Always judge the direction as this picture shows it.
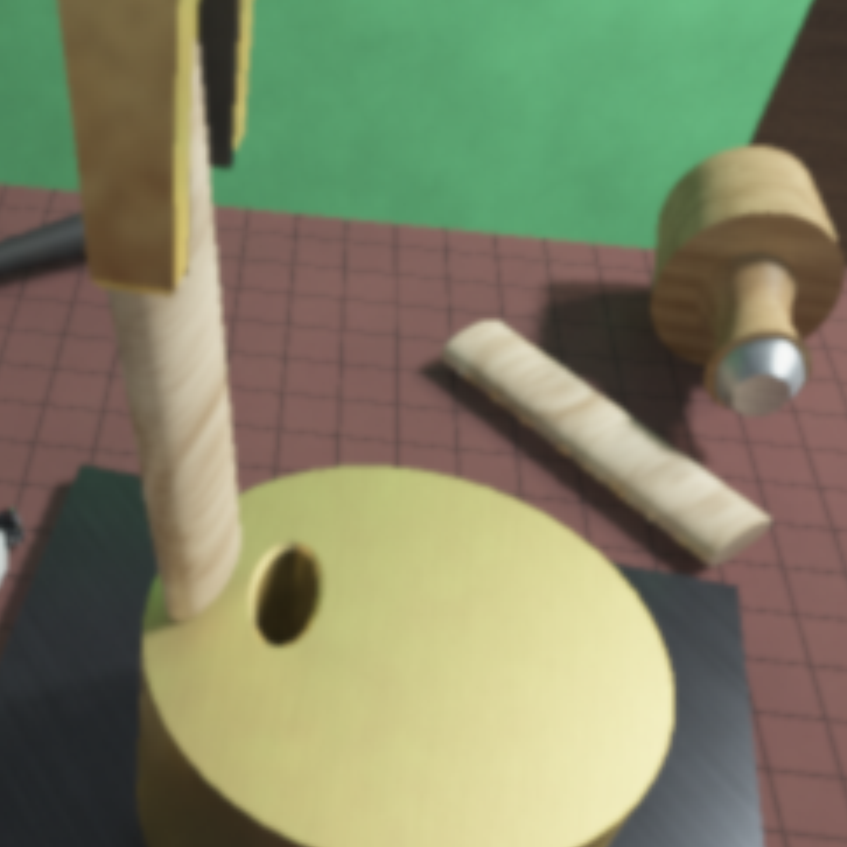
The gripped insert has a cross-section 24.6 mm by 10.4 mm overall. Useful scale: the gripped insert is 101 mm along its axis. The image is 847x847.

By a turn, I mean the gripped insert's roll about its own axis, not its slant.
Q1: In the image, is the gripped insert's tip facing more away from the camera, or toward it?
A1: away
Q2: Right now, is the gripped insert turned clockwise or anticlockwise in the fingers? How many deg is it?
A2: 12.5° clockwise
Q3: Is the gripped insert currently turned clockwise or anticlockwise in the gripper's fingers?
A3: clockwise
